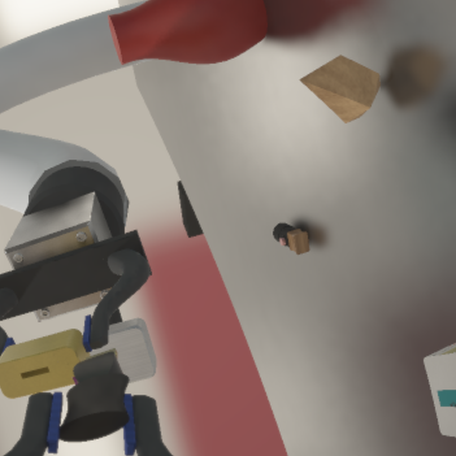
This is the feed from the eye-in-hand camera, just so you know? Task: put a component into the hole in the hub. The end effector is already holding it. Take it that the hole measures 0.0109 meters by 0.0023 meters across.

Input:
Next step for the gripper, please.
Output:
Roll the component 2.4 deg clockwise, as seen from its rear end. Shift the component 19 mm to the left and 18 mm further from the camera. Then guide it straight in.
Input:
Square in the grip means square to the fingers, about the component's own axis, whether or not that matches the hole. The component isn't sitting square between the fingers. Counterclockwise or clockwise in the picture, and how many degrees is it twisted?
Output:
Counterclockwise, 23.5°
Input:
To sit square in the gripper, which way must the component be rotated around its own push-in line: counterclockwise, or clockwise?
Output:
It must be rotated clockwise, by 23.5 degrees.
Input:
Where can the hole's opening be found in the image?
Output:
(34, 372)
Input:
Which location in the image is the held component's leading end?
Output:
(101, 355)
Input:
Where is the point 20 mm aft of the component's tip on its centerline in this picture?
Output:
(98, 383)
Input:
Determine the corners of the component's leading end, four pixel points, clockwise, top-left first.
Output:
(86, 357), (114, 347), (116, 352), (88, 362)
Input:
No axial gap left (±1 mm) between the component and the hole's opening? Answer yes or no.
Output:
no
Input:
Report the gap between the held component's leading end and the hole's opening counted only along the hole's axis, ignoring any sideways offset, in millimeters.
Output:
4
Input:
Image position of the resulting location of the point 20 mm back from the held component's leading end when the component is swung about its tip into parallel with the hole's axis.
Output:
(95, 384)
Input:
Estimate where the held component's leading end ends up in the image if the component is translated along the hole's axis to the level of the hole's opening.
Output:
(102, 350)
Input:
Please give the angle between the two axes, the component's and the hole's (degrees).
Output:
2.4
